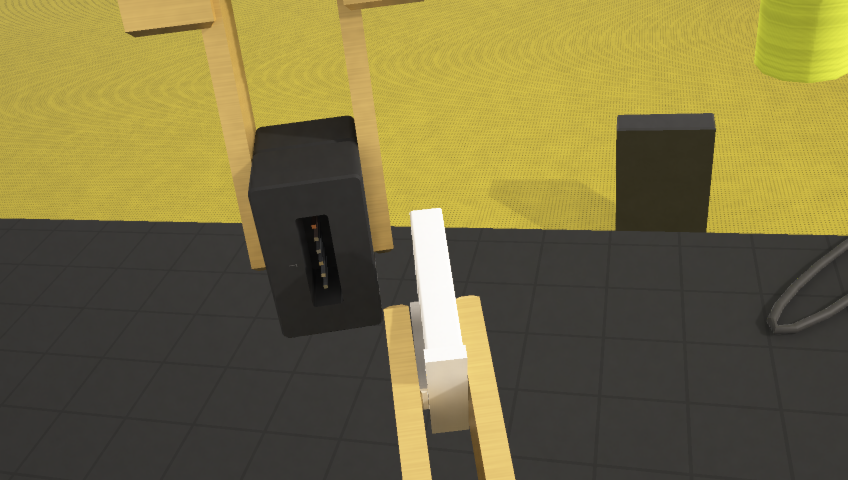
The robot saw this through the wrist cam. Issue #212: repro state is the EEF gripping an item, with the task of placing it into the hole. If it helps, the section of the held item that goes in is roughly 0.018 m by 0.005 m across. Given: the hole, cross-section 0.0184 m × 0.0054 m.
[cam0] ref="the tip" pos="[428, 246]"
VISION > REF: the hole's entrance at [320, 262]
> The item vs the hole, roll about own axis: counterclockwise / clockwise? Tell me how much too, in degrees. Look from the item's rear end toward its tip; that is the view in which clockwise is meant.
0 degrees

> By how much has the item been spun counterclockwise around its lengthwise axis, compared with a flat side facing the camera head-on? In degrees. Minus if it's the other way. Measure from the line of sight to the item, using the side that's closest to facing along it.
-2

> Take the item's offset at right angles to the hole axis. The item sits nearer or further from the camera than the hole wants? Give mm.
Nearer, 2.7 mm.

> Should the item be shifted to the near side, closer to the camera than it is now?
No

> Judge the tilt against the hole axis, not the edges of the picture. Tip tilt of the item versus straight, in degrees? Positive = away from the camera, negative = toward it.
-14°

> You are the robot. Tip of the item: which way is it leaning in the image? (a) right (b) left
a

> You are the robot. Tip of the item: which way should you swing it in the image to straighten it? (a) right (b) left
b

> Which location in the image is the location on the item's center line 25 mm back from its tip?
[445, 377]

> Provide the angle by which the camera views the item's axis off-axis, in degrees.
49 degrees

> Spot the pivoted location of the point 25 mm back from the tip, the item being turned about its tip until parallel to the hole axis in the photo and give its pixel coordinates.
[452, 347]

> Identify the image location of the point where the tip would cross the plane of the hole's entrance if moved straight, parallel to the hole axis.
[425, 235]
